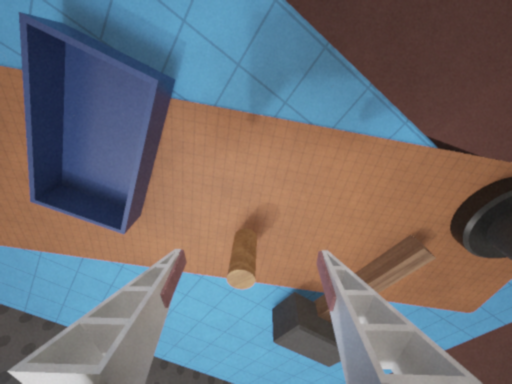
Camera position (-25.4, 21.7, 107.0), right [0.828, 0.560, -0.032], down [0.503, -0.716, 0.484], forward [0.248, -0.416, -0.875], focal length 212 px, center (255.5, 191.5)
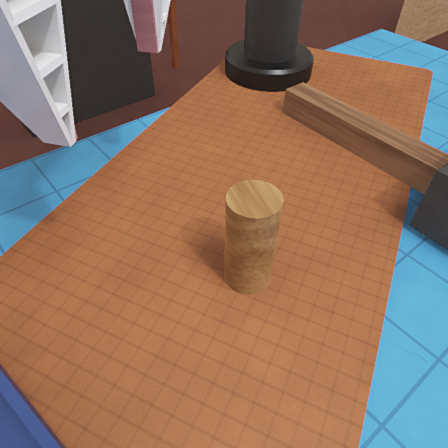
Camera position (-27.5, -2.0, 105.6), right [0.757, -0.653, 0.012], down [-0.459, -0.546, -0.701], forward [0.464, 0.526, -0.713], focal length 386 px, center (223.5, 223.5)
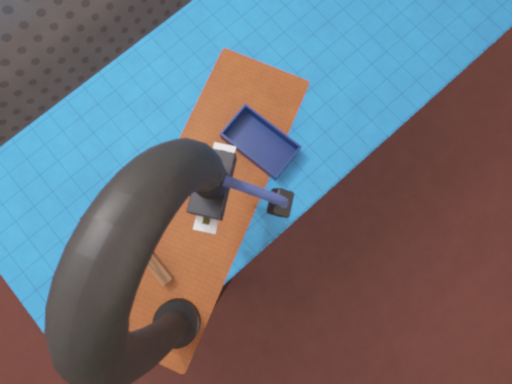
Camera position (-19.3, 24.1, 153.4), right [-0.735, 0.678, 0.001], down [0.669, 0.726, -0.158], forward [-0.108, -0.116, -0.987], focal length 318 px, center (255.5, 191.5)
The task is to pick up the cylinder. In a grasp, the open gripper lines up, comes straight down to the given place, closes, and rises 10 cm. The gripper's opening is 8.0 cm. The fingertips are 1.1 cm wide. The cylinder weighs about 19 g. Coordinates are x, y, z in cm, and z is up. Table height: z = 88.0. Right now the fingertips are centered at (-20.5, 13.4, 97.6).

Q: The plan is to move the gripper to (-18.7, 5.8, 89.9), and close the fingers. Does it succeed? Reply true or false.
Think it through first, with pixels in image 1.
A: Open fingertips: (193, 251) and (266, 251)
Their height above the table: 1.9 cm
Way in: clear.
The fingers overlap it by 3.9 cm from their tips.
Width at the pads: 2.5 cm
Once gripped, the pads press on it head-on.
Weight: about 19 g
Center of mass: (243, 256), 0.4 cm horizontally from the middle of where it's gripped
The pads can hold that.
Answer: true
